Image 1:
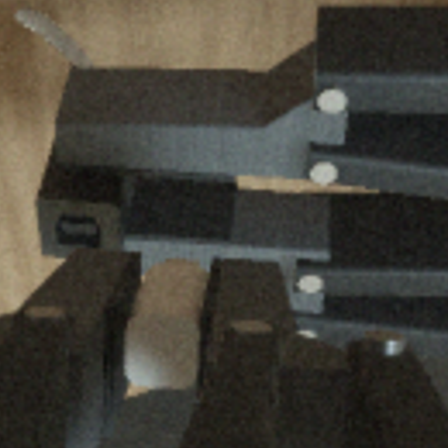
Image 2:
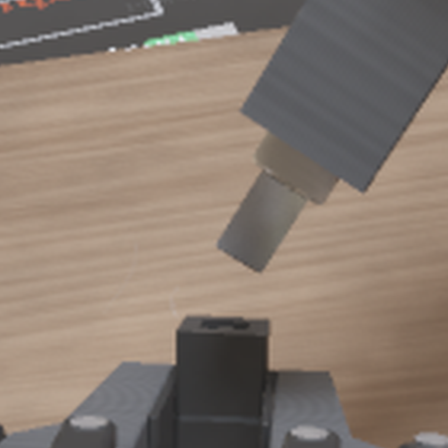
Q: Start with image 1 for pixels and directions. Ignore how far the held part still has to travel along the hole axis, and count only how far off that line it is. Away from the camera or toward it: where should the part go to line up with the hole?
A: Away from it
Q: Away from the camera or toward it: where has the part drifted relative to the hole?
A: Toward it
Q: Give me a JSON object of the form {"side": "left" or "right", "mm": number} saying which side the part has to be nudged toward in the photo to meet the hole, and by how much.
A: {"side": "left", "mm": 19.3}
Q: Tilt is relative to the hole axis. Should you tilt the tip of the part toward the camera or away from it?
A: toward
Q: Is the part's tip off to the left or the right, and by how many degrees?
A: The right, 4°
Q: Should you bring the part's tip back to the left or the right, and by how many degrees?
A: The left, 4°
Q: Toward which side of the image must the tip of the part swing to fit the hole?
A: Left
